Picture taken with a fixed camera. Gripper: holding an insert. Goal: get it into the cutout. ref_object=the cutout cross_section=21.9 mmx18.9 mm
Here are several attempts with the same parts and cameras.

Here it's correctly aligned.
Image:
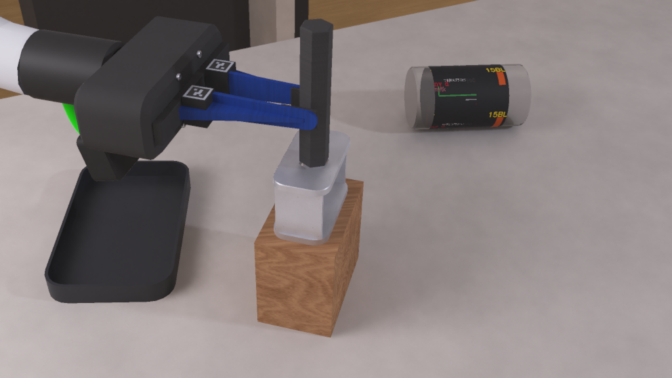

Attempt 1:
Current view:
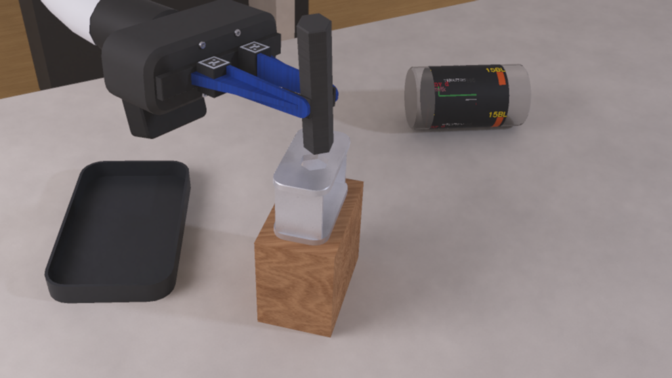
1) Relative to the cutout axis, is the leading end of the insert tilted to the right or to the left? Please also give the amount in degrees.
Right, 2.6°
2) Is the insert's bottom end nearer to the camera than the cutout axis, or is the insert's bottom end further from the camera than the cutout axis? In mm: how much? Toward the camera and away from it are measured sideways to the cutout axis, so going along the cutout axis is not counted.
Further, 2 mm
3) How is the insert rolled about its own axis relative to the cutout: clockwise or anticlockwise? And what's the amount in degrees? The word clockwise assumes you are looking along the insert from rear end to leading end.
Clockwise, 2.2°
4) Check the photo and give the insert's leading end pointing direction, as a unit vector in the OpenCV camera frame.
[0.01, 0.67, 0.74]

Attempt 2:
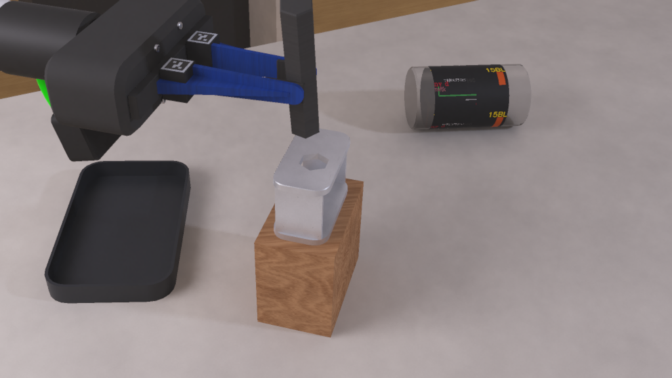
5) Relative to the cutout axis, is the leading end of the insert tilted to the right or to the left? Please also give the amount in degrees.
Right, 3.3°
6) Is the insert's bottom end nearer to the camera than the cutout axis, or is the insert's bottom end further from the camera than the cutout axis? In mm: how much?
Nearer, 4 mm
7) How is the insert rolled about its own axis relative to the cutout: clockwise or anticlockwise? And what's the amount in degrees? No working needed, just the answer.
Anticlockwise, 17.0°
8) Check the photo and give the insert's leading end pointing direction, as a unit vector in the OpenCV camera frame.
[0.02, 0.62, 0.78]

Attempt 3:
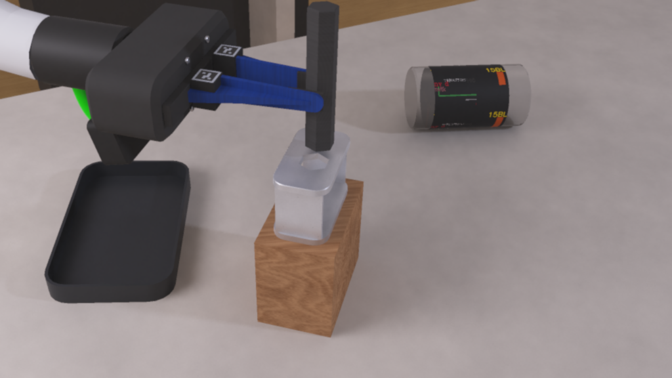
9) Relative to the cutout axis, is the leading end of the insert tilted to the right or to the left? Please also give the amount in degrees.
Left, 0.1°
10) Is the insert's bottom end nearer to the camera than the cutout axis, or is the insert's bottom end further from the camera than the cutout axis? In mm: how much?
Further, 12 mm
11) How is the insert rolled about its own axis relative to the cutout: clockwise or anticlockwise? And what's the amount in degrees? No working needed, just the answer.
0.0°
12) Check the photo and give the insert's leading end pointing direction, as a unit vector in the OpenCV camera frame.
[-0.04, 0.84, 0.55]

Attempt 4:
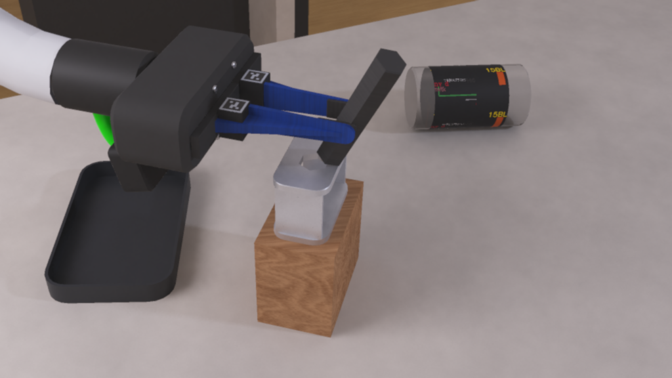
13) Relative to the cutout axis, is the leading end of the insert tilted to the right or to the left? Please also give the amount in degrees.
Left, 19.3°
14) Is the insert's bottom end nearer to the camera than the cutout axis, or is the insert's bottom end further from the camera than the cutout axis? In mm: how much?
Further, 2 mm
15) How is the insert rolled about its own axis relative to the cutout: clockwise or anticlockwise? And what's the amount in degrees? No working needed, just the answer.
Clockwise, 5.6°
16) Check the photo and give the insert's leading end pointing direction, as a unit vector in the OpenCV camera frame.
[-0.36, 0.51, 0.78]

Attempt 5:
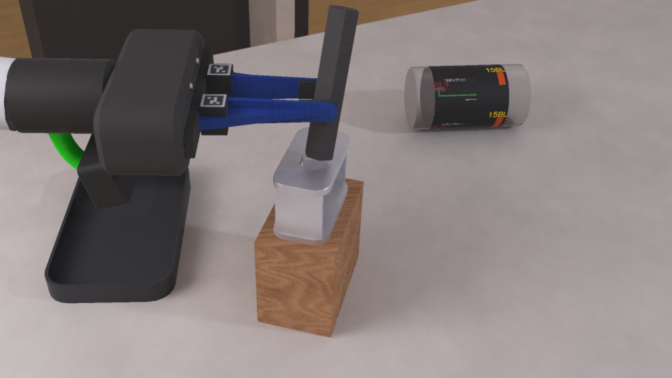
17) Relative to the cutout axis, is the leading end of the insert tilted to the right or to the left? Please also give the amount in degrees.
Left, 8.1°
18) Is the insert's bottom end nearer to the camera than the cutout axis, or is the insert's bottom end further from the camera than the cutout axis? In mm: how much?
Nearer, 3 mm
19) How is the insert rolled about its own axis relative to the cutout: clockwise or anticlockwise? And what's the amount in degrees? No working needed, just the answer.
Anticlockwise, 18.2°
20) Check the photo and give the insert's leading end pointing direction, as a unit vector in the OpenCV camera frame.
[-0.17, 0.93, 0.33]

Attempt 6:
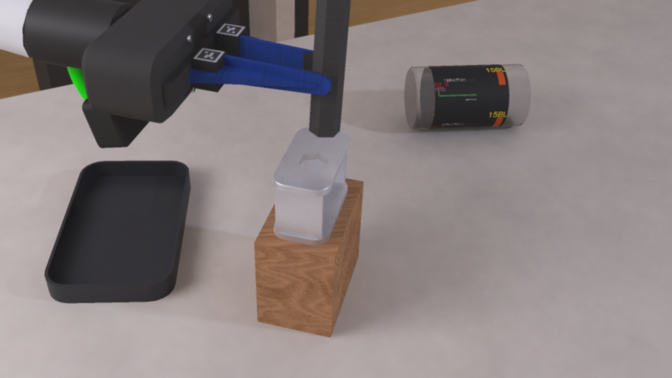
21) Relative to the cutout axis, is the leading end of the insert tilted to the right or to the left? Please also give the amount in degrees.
Left, 2.2°
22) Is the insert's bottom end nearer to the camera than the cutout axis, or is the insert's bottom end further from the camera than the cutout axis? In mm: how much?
Nearer, 1 mm
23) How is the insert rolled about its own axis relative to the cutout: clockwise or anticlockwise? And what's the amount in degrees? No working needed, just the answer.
Clockwise, 9.7°
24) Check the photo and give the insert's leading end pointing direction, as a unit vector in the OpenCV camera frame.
[-0.07, 0.86, 0.50]

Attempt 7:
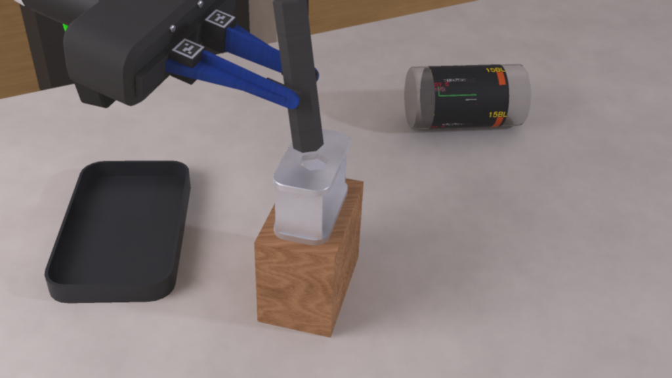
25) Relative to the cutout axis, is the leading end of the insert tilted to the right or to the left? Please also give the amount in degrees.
Right, 7.7°
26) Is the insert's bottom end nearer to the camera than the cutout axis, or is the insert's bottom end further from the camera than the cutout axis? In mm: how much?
Nearer, 2 mm
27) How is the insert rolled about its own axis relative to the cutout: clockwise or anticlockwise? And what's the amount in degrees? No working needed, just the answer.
Clockwise, 9.0°
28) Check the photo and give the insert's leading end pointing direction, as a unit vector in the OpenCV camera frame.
[0.10, 0.89, 0.44]
